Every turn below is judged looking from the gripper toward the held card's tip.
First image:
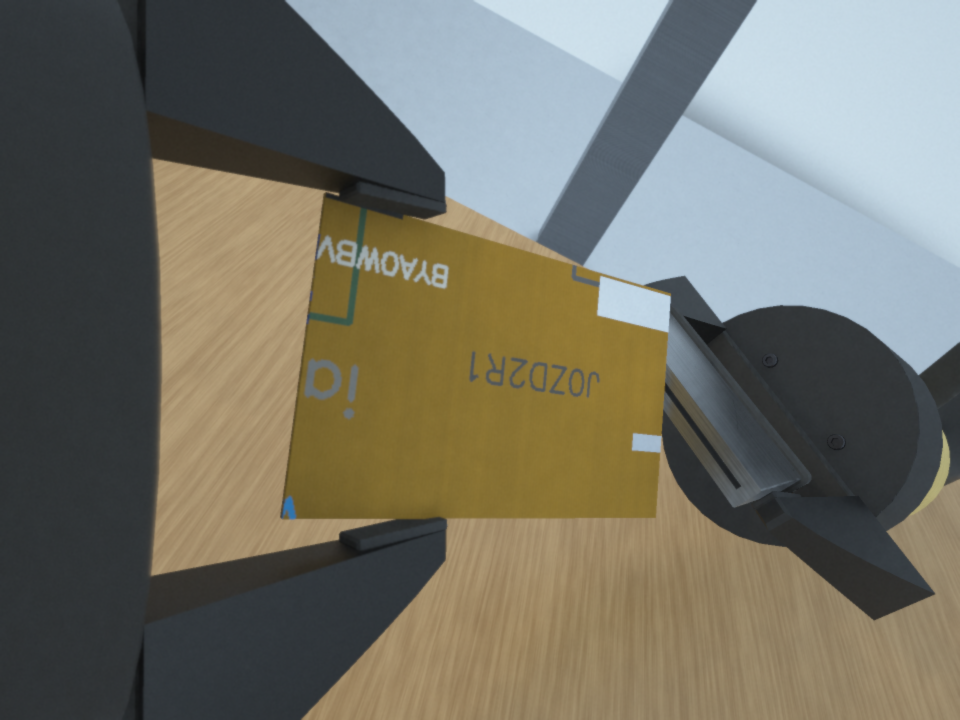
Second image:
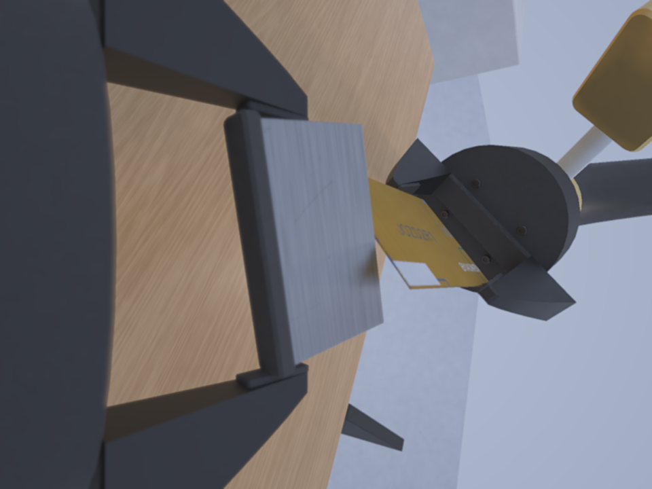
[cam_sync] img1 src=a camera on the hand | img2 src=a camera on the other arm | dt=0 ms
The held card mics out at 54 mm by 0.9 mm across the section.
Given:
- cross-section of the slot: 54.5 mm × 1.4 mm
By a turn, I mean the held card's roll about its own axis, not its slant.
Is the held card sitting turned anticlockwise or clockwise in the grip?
Anticlockwise
